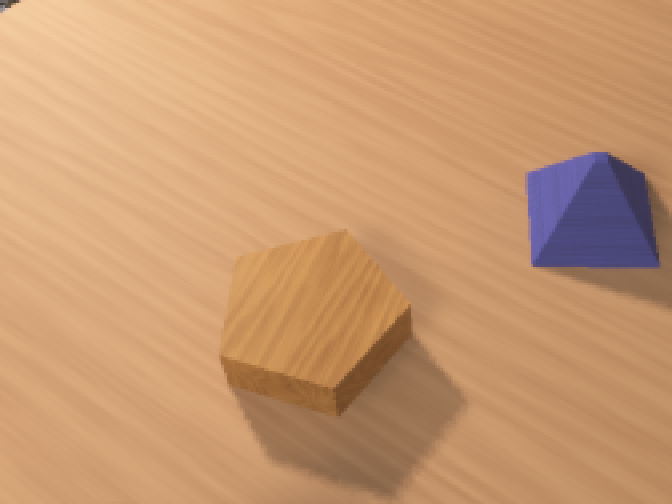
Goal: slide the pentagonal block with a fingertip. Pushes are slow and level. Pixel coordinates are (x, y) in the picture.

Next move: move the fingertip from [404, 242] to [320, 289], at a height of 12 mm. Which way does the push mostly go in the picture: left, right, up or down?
left

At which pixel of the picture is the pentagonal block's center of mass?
[312, 319]

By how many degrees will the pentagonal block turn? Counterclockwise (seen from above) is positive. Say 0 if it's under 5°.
14
